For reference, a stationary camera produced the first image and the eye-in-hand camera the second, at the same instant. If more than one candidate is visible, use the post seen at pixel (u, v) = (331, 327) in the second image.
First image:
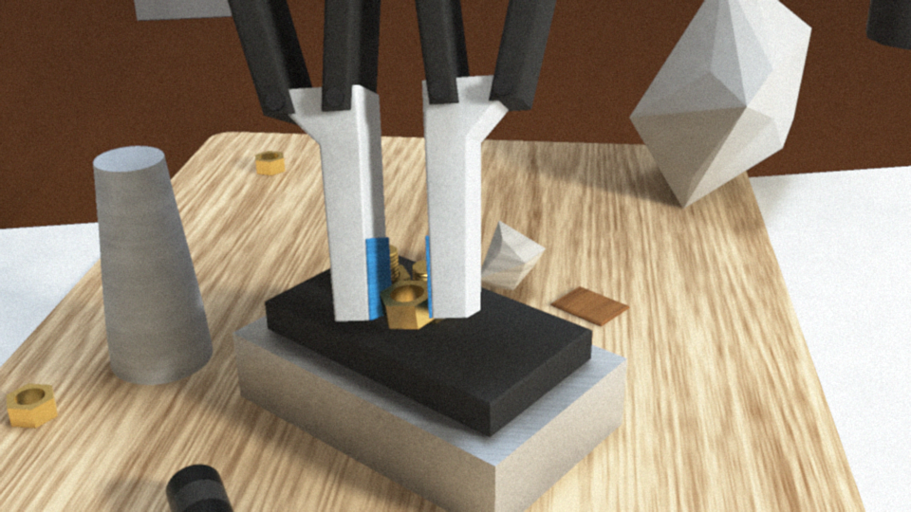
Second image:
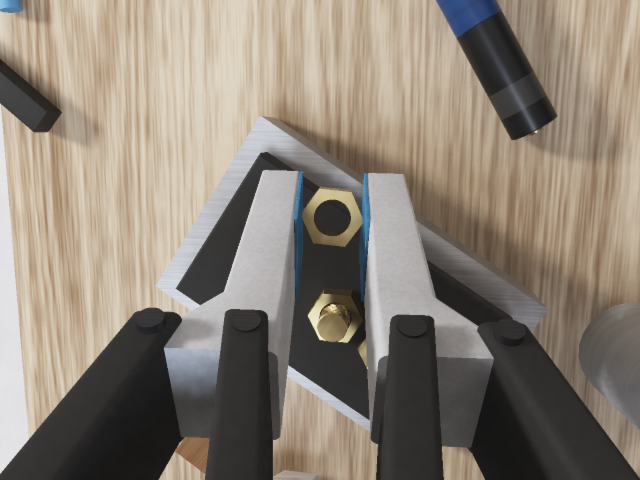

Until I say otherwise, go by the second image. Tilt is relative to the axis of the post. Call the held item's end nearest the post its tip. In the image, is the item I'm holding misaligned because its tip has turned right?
No
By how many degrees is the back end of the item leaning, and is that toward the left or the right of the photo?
6°, toward the right.
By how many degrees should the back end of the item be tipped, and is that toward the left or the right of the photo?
6°, toward the left.
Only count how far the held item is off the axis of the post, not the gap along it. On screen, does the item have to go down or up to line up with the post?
Down
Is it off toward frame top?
Yes
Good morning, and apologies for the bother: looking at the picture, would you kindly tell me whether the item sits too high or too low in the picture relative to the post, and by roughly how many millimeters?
Too high, by 28.9 mm
